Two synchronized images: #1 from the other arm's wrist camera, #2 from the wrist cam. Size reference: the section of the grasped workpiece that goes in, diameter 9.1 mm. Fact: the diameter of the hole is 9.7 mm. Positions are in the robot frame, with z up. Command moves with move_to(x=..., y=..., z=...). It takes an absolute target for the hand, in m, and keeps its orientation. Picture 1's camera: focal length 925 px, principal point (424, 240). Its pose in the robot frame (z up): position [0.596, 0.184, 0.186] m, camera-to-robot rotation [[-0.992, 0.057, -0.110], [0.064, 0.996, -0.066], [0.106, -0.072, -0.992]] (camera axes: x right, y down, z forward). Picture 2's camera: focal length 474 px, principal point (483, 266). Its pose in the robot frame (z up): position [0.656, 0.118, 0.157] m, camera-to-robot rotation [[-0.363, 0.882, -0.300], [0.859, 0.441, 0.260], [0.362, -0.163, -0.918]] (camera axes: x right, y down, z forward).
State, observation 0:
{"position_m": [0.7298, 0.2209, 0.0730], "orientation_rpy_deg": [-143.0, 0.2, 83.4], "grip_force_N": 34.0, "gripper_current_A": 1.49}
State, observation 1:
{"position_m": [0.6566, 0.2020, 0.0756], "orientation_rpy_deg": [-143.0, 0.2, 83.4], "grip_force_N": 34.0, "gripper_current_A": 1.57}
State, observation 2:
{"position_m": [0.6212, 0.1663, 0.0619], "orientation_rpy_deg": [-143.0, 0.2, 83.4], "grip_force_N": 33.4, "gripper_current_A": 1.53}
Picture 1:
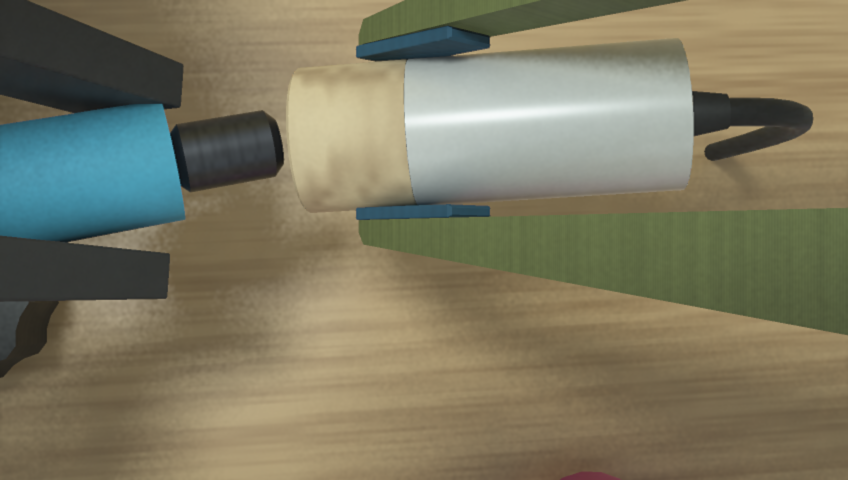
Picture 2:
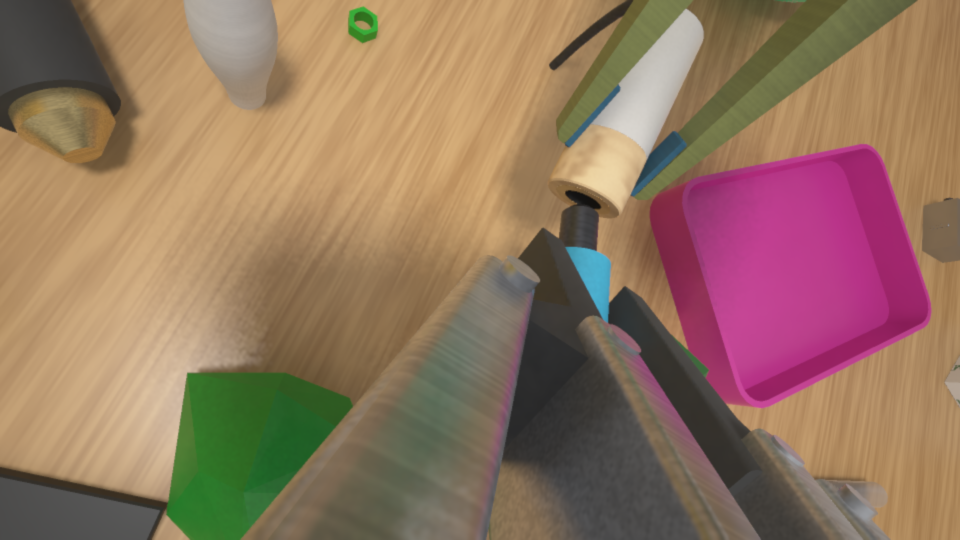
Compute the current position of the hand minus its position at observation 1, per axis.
[-0.0354, -0.0357, -0.0137]
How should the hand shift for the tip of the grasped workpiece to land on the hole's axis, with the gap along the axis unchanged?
move_to(x=0.6209, y=0.1662, z=0.0605)
